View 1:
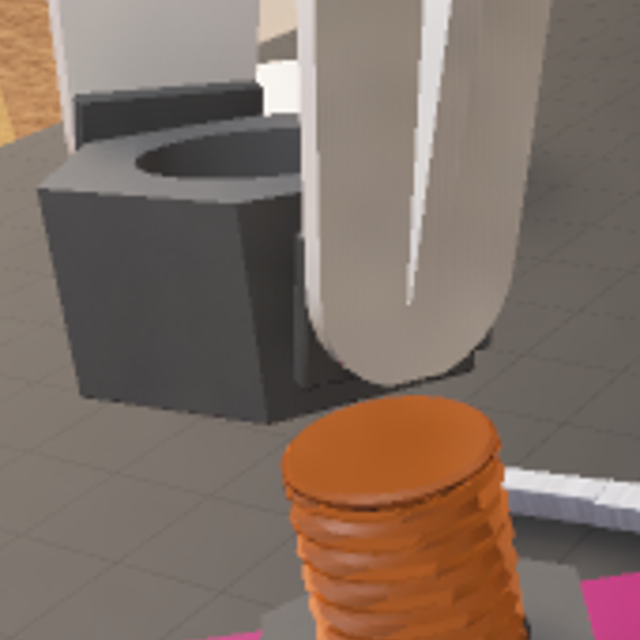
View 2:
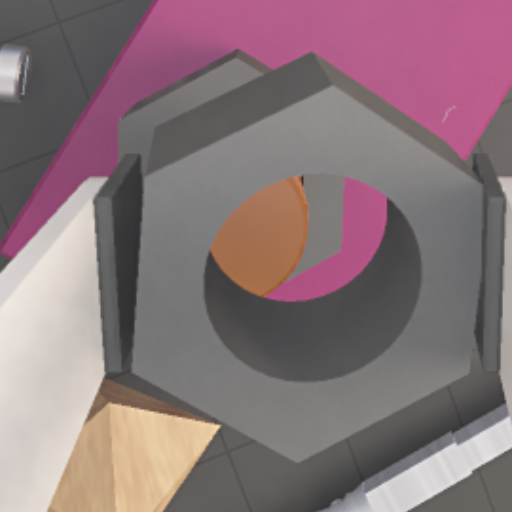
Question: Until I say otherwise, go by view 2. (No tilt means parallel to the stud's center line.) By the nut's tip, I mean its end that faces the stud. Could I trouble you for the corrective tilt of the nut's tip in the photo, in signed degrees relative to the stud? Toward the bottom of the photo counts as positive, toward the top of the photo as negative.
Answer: +6°

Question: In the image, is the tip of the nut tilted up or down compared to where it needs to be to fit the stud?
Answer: up

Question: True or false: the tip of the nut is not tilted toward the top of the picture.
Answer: False

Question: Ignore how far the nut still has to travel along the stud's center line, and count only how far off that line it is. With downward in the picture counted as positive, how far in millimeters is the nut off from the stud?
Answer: -4 mm

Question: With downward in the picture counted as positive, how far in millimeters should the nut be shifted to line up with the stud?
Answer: +4 mm

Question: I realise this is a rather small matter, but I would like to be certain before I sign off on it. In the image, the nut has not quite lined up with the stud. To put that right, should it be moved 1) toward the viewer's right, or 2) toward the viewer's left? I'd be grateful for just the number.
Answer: 2

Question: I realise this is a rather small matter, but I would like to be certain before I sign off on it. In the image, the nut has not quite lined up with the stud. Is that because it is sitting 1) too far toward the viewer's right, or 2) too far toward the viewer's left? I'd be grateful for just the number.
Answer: 1

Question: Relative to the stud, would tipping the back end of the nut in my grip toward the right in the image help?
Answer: No

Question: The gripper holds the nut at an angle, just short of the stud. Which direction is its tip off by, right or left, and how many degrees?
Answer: Left, 3 degrees

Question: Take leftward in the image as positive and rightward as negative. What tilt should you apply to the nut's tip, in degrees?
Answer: -3°
